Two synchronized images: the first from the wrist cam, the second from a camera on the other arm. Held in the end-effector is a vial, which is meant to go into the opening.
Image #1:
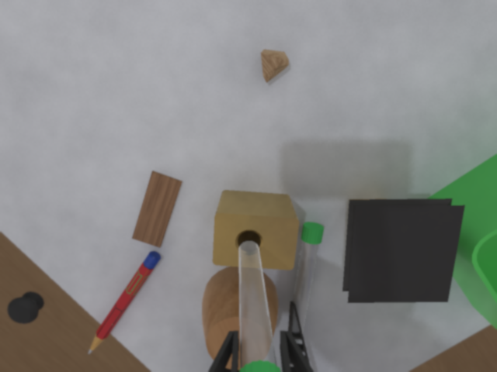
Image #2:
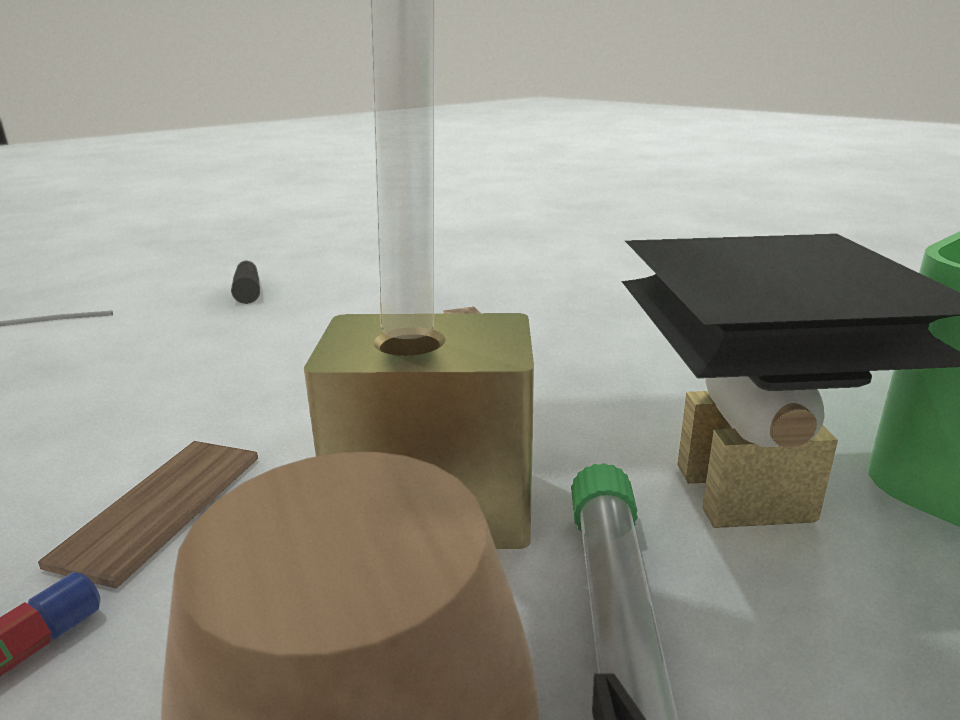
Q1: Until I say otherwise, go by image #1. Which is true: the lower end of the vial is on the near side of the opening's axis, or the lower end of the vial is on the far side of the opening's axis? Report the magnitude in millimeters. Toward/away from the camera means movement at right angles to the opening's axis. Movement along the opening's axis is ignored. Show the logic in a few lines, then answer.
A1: Image #1: tip at (248, 249), opening at (249, 242)
Image #2: tip at (407, 329), opening at (409, 340)
Let g be the gap along the axis, d the offset away from image #1's camera, and s the offset to the right in image #1
s ≈ -0.1 mm
In image #1 it looks 4.0 mm out along the axis: 0.44 g + 0.9 d = 4.0
In image #2 it looks 2.4 mm out along the axis: 0.92 g - 0.39 d - 0.03 s = 2.4
Solving: g = 3.7 mm, d = 2.6 mm
=> Far side, 2.6 mm
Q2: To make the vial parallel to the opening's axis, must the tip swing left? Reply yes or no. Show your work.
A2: Tip at (248, 249)
50 mm back along its center line: (253, 302)
If it were straight, that would be at (248, 304)
The difference has a component of 5.3 px right
At about 2.36 px/mm, that's 5.3 / 2.36 = 2.2 mm
Its rear end leans asin(2.2 / 50) = 3° that way, so its tip points left
=> No
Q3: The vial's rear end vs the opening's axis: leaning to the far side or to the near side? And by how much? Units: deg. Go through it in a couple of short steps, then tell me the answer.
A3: If it were straight, the vial would be seen about 27° from end-on
It's seen about 26° from end-on
Its rear end leans 27 - 26 = 1° to the near side, so its tip points to the far side
=> Near side, 1 degree
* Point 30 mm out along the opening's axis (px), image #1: (248, 269)
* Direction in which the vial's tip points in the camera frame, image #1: [-0.05, -0.25, 0.97]
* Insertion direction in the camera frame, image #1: [0.00, -0.27, 0.96]
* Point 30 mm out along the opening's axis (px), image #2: (401, 209)
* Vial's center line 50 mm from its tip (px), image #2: (403, 88)
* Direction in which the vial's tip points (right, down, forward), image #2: [-0.03, 0.91, 0.40]
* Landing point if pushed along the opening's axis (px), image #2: (408, 345)
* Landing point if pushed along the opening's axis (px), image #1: (248, 246)
